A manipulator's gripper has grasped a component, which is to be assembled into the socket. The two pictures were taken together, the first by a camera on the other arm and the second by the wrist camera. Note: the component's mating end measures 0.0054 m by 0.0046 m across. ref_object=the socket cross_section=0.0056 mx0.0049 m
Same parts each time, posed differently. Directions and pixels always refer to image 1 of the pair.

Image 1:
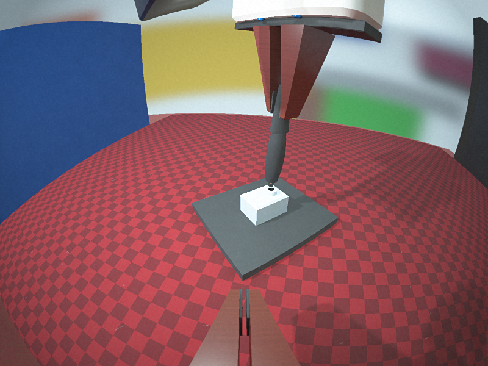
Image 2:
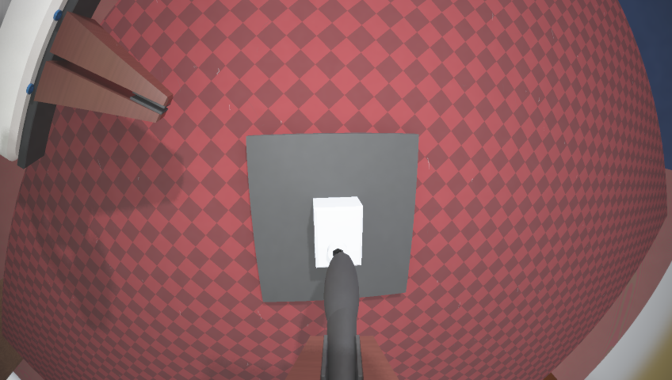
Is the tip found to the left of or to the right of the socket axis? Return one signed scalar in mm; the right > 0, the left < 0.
-1
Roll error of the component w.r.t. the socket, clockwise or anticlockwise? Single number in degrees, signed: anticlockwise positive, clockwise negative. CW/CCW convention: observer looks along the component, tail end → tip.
-23
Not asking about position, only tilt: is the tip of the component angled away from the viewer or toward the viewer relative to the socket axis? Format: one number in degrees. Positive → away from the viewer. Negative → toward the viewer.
5
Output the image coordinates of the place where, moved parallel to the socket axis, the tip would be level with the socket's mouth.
[270, 188]

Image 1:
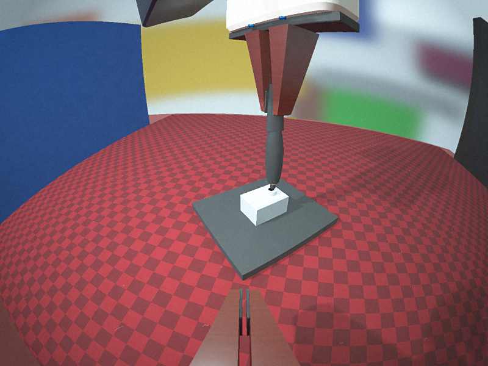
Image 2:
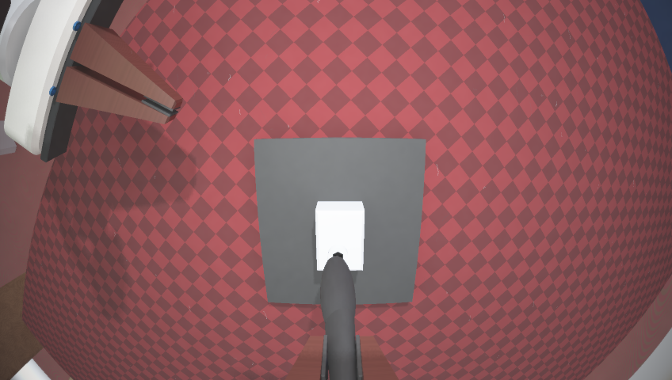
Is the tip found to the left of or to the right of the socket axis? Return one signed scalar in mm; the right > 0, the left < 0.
1
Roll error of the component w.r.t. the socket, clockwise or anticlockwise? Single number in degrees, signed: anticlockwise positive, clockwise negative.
-22
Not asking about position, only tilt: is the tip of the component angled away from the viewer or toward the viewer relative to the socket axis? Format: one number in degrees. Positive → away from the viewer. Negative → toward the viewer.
-2
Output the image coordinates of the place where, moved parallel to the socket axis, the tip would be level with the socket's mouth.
[272, 189]

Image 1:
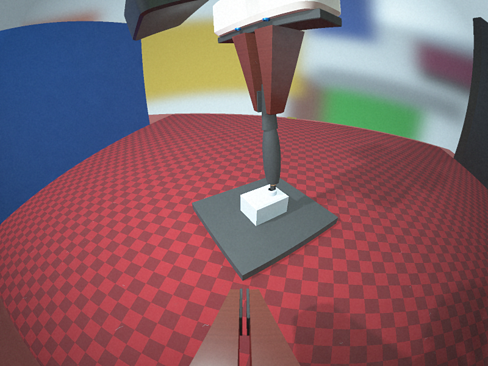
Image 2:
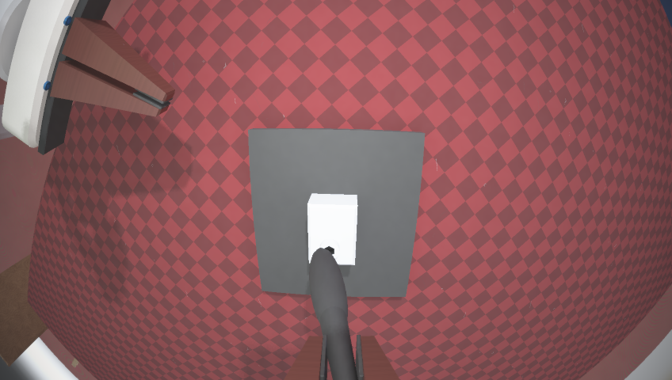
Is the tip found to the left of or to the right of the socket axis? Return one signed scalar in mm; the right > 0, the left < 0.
2
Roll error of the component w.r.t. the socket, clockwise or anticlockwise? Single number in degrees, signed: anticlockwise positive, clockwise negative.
4
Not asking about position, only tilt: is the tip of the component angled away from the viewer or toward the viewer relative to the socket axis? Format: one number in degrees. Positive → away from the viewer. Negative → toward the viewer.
-8
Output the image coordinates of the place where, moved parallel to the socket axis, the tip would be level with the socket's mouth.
[273, 191]

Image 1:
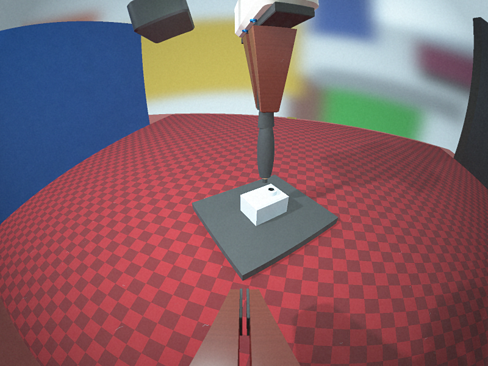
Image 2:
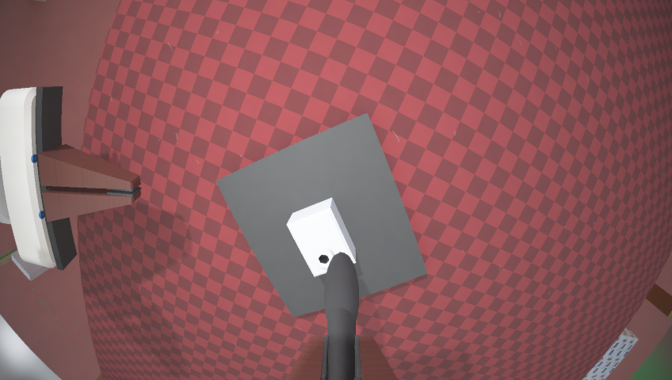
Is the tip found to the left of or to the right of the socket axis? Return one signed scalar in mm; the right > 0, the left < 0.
-6
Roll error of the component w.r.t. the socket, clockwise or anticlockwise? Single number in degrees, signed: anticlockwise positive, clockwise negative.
-7
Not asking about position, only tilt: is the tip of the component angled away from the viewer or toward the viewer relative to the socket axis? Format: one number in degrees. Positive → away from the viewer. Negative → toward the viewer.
-1
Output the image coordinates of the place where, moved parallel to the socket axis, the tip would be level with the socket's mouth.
[264, 184]

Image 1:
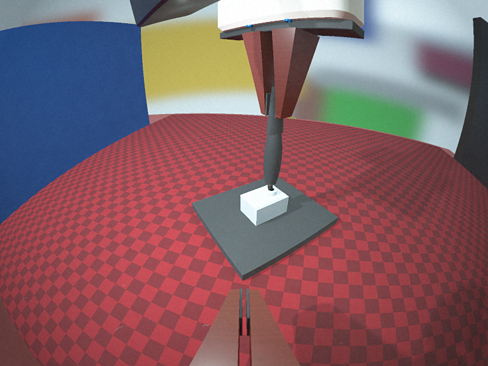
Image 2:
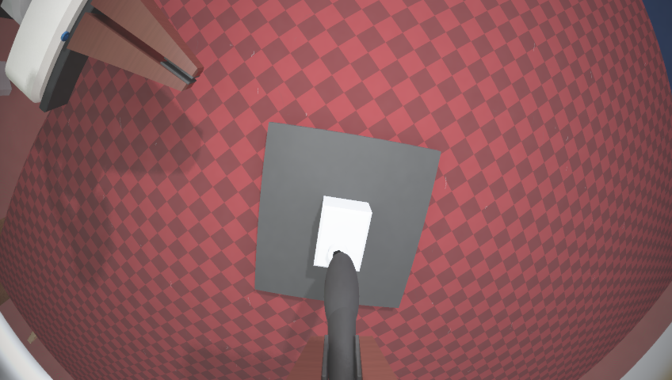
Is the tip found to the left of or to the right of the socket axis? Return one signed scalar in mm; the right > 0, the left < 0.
-1
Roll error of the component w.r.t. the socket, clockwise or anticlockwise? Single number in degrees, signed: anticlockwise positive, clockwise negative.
-5
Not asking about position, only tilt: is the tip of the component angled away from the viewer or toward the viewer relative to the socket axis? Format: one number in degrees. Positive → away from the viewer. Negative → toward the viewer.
1
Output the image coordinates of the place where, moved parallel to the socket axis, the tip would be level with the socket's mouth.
[269, 188]

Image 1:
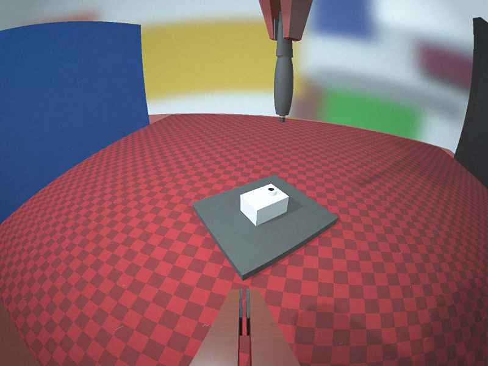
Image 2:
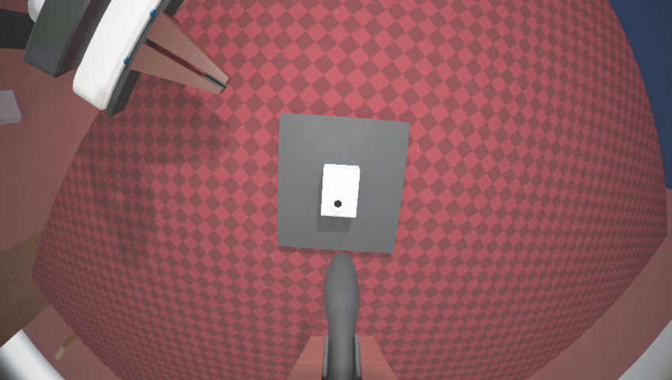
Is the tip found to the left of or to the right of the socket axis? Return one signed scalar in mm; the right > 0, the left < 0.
5
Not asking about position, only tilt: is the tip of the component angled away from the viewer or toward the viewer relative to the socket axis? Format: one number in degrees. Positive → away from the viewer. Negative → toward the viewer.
0
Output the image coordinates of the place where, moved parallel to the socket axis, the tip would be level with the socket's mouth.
[277, 184]
